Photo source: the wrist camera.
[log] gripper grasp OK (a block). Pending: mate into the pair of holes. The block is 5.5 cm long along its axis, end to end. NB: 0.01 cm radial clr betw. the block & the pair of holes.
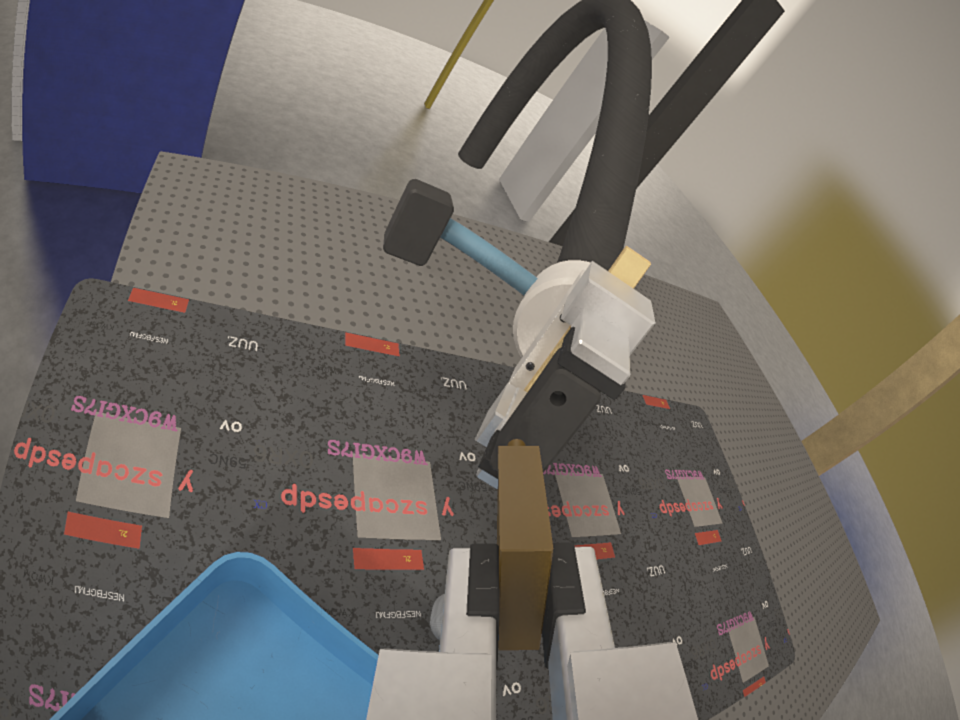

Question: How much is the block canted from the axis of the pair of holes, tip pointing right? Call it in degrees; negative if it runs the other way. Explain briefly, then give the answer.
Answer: Tip at [515, 479]
50 mm back along its center line: [521, 593]
If it were straight, that would be at [489, 582]
The difference has a component of 34.3 px right
At about 3.85 px/mm, that's 34.3 / 3.85 = 8.9 mm
Its rear end leans asin(8.9 / 50) = 10° that way, so its tip points left
Final answer: -10

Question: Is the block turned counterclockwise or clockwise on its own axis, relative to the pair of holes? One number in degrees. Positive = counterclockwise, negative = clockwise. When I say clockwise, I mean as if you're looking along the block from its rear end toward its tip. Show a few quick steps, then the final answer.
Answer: Across its tip, its midline runs from [506, 479] to [523, 479]
Matched to the pair of holes, that would run from [507, 476] to [522, 483]
So it's rolled about 30° counterclockwise
Final answer: 30

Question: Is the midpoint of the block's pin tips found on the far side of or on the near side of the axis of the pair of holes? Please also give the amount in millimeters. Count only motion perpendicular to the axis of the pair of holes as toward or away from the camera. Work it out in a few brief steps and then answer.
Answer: Tip at [515, 479], pair of holes at [537, 426]
Gap along the axis ≈ 26.4 mm
Pushed straight in, it lands at [523, 443]
Its miss has a component of 19.1 px to the far side
Scale that way ≈ 2.28 px/mm
Offset = 19.1 / 2.28 = 8.4 mm
Final answer: far side, 8.4 mm

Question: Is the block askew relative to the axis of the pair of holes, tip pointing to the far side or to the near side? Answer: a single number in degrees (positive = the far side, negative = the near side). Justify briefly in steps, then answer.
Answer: If it were straight, the block would be seen about 34° from end-on
It's seen about 38° from end-on
Its rear end leans 38 - 34 = 4° to the far side, so its tip points to the near side
Final answer: -4

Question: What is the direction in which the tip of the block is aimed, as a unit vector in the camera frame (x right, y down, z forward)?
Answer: [0.02, -0.40, 0.92]

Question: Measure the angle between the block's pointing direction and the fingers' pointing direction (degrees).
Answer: 0°

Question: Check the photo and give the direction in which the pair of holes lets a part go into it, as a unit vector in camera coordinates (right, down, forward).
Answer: [0.19, -0.33, 0.93]
